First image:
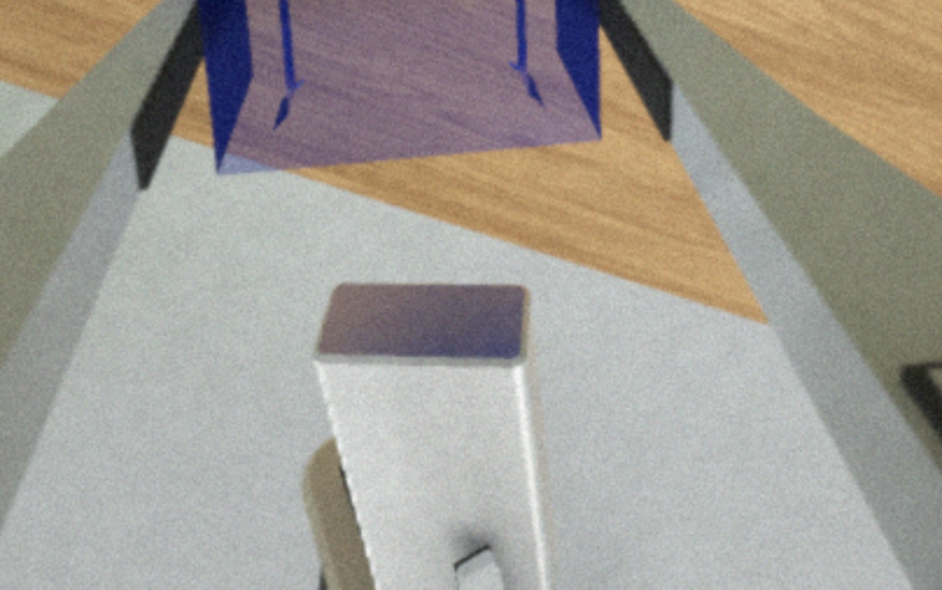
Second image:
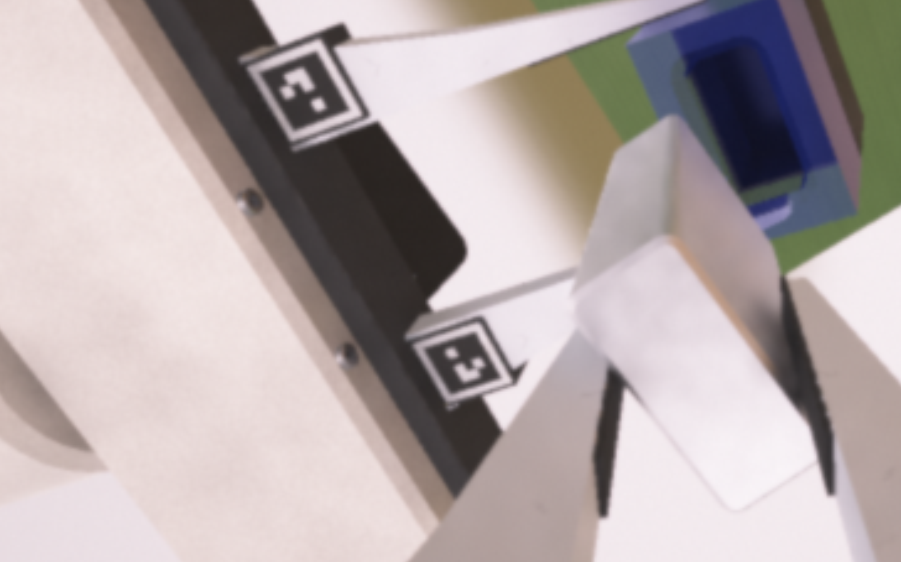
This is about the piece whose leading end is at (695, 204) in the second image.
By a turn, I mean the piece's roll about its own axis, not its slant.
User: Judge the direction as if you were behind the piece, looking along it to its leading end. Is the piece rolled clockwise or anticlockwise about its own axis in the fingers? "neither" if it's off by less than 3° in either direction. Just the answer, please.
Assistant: anticlockwise

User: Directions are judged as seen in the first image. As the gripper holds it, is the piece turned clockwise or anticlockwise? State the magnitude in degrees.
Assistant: 31° clockwise
